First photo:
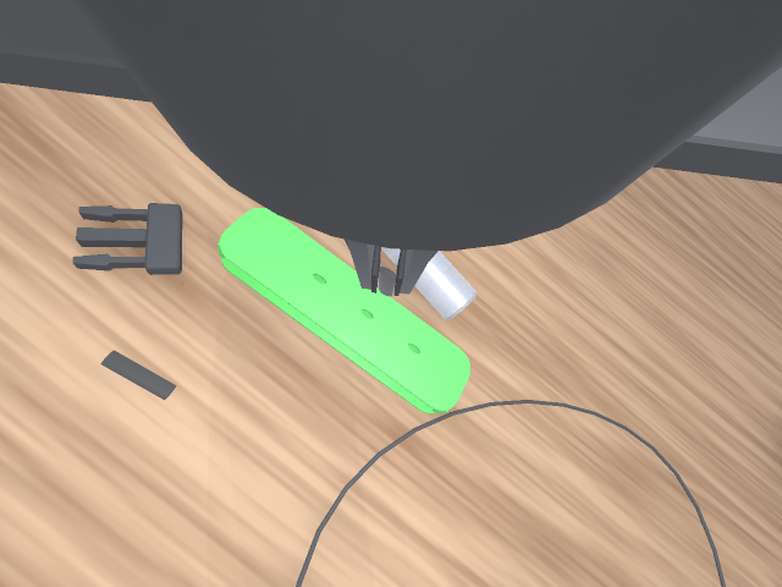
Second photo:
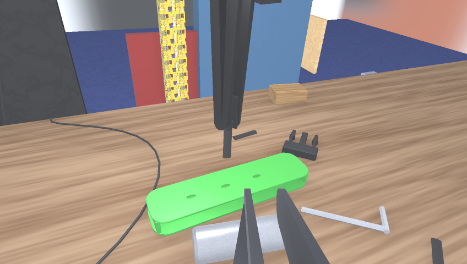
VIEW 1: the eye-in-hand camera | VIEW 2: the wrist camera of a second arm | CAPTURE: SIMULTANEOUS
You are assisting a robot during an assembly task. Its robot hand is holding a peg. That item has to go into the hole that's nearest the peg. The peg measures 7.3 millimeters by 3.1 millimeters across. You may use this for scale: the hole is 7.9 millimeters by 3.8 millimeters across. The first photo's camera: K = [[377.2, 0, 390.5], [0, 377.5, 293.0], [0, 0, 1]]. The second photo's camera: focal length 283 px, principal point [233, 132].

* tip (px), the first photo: [385, 291]
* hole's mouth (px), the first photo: [367, 313]
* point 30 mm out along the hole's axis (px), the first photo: [386, 291]
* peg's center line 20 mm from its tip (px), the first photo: [386, 279]
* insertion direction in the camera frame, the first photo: [-0.34, 0.38, 0.86]
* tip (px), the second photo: [226, 157]
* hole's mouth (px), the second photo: [225, 185]
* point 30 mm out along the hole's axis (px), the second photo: [226, 157]
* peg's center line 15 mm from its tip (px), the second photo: [227, 139]
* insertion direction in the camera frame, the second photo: [-0.04, 0.84, 0.54]
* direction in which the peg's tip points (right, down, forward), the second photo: [-0.04, 0.97, 0.22]
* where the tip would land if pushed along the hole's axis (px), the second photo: [225, 185]
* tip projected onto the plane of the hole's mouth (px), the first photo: [366, 313]
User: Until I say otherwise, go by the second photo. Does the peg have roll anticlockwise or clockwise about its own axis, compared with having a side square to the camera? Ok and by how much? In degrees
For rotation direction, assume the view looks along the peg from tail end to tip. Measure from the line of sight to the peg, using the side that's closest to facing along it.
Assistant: Can't tell exactly from this view: somewhere between 23.0 deg anticlockwise and 62.0 deg anticlockwise. A closer look or another angle would help.
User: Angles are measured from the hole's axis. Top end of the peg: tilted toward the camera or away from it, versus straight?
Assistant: Away
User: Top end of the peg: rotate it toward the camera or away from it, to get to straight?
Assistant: Toward
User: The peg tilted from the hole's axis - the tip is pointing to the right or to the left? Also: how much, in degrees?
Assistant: 0.0 deg
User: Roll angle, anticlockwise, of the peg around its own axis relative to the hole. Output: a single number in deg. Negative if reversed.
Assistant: +3.0
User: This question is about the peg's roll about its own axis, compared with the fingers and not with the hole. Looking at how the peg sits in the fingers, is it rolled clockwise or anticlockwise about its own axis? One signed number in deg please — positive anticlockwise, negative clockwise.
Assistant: -24.0
